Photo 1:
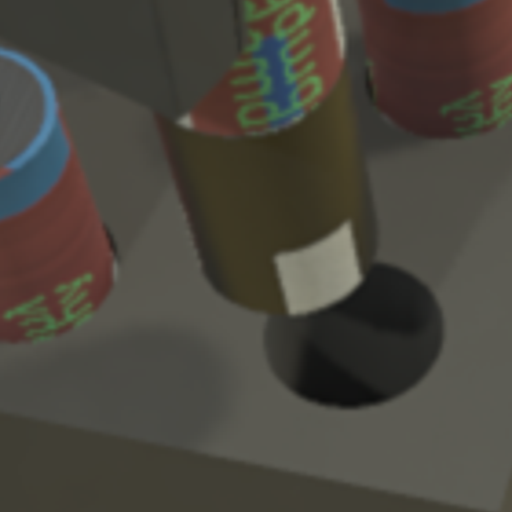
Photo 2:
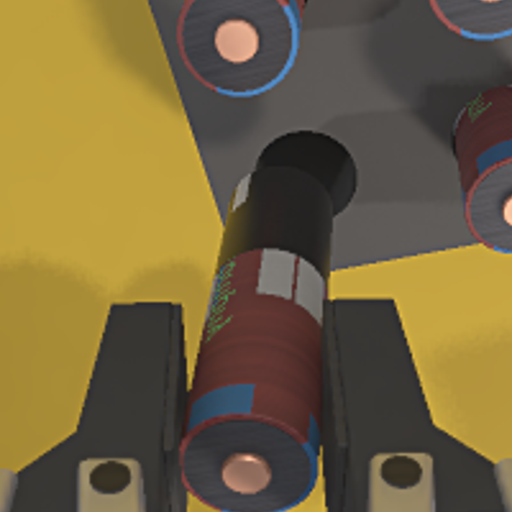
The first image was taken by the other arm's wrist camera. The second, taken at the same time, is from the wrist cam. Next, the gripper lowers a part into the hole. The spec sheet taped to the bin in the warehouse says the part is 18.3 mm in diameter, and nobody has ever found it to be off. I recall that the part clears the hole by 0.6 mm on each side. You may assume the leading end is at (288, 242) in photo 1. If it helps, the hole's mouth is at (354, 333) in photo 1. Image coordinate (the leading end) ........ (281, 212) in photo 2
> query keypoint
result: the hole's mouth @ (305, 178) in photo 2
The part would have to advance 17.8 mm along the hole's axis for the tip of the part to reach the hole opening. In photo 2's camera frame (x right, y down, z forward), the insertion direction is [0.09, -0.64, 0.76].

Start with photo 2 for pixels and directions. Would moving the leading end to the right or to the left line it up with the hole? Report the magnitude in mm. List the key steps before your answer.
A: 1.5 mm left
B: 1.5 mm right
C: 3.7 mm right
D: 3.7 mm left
Leading end at (281, 212), hole at (305, 178)
Gap along the axis ≈ 17.8 mm
Pushed straight in, it lands at (287, 164)
Its miss has a component of 19.6 px to the left
Scale that way ≈ 5.3 px/mm
Offset = 19.6 / 5.3 = 3.7 mm
Answer: C

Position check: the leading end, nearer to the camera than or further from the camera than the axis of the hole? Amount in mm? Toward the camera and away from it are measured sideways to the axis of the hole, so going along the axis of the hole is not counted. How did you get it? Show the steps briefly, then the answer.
Photo 2: leading end at (281, 212), hole at (305, 178)
Photo 1: leading end at (288, 242), hole at (354, 333)
Let g be the gap along the axis, d the offset away from photo 2's camera, and s the offset to the right in photo 2
s ≈ -3.7 mm
In photo 2 it looks 6.1 mm out along the axis: 0.47 g + 0.88 d + 0.02 s = 6.1
In photo 1 it looks 10.1 mm out along the axis: 0.59 g - 0.59 d + 0.54 s = 10.1
Solving: g = 17.9 mm, d = -2.6 mm
Answer: nearer, 2.6 mm

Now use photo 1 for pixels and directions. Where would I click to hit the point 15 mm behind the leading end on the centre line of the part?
(264, 143)

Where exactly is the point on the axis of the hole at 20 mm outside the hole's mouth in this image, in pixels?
(328, 215)

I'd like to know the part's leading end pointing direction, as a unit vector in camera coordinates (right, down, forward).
[0.02, 0.47, 0.88]

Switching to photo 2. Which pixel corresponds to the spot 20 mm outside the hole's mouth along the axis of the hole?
(299, 233)

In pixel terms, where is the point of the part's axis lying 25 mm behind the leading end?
(270, 292)

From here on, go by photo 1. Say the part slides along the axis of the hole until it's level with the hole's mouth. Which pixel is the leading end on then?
(314, 346)
